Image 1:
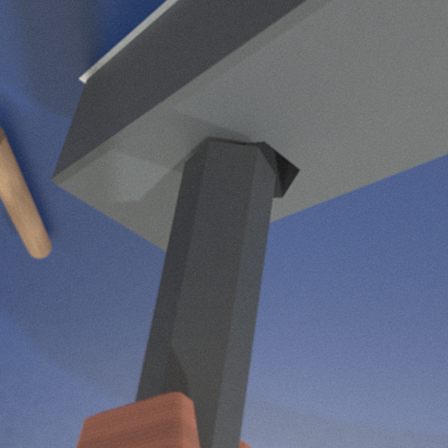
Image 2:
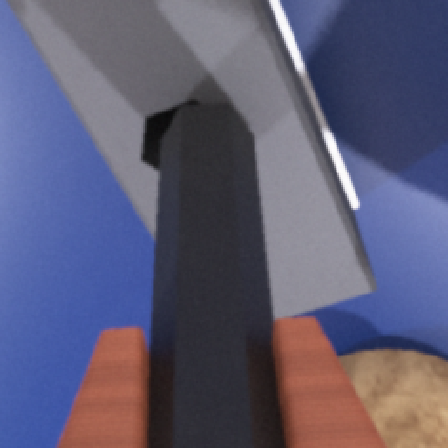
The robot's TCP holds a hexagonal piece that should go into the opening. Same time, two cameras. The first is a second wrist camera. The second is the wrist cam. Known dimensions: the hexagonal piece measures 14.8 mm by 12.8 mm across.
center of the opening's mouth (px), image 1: x=248, y=172
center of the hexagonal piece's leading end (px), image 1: x=230, y=168
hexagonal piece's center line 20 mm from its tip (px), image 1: x=211, y=278
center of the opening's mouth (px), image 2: x=187, y=143
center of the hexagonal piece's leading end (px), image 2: x=207, y=138
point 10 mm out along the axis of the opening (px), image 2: x=189, y=180
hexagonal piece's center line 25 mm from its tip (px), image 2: x=209, y=246
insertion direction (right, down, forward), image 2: [0.00, -0.60, 0.80]
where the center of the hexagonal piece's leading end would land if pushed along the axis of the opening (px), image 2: x=207, y=133
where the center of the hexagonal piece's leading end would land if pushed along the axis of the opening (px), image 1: x=231, y=162

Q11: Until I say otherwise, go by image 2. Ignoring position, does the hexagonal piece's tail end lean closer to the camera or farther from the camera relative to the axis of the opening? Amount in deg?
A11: 1° farther

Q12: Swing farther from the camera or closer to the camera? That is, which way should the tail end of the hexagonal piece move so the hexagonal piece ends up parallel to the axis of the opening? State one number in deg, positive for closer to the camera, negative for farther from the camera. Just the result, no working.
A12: 1

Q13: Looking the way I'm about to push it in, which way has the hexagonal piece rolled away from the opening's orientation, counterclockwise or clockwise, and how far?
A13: Clockwise, 20°.

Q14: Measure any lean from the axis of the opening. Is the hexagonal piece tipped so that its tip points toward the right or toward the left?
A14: Its tip points toward the right.

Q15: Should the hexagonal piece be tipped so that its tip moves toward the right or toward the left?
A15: Its tip should move toward the left.

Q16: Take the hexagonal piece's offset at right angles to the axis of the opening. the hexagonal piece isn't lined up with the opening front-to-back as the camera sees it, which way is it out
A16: forward, toward the camera
